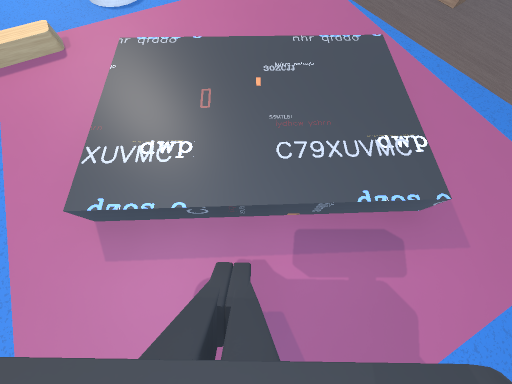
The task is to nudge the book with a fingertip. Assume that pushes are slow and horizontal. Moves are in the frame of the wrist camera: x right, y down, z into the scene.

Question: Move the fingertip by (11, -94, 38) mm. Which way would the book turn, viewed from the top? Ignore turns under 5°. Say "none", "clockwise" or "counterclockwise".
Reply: none

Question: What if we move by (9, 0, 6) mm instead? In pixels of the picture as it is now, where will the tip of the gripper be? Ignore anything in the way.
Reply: (251, 272)

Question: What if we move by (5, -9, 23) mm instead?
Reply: (245, 247)
